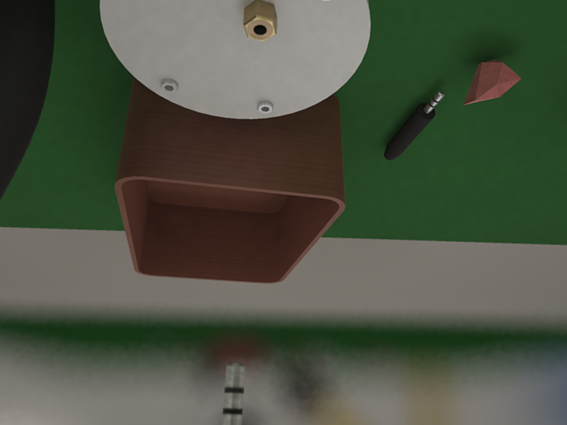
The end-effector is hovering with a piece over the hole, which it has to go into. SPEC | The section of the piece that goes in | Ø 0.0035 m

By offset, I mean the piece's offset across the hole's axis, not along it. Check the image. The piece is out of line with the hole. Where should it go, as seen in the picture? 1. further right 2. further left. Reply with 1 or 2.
1

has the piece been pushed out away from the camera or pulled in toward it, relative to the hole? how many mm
pulled in toward the camera, 2.4 mm
